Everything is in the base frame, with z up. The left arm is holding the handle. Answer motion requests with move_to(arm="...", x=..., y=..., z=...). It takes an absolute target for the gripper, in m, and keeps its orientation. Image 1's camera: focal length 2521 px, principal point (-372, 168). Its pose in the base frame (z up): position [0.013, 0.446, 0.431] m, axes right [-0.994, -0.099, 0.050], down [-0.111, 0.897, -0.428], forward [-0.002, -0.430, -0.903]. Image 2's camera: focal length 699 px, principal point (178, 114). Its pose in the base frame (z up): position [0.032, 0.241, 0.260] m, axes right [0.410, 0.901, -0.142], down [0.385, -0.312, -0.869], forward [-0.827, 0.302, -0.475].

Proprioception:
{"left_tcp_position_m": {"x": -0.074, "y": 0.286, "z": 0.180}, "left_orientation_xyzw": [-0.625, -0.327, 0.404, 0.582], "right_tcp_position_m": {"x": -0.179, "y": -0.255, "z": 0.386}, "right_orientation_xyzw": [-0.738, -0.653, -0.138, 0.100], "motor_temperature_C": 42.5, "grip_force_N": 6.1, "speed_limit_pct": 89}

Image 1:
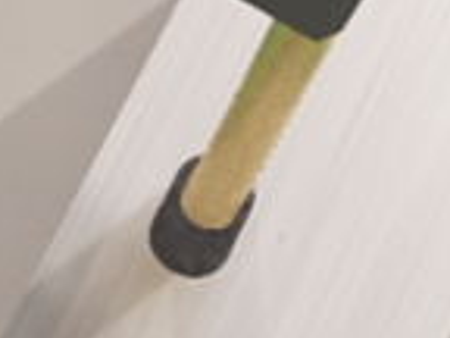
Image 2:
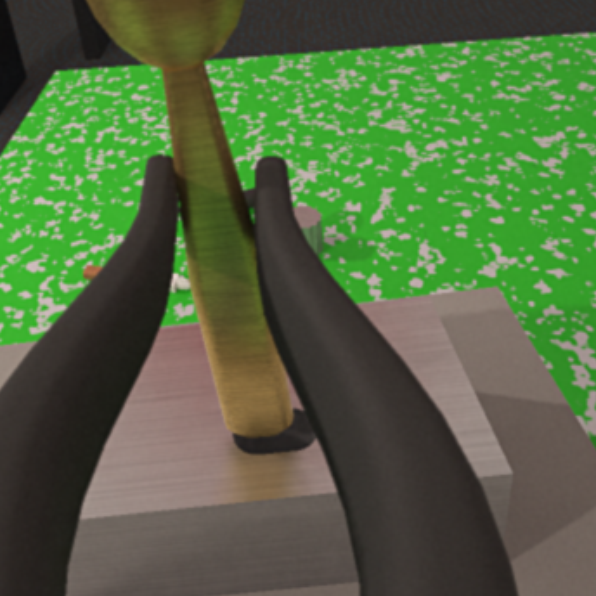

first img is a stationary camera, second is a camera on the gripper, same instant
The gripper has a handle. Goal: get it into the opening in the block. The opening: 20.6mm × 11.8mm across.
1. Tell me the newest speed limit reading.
89%
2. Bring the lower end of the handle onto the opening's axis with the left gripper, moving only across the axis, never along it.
move_to(arm="left", x=-0.072, y=0.289, z=0.180)
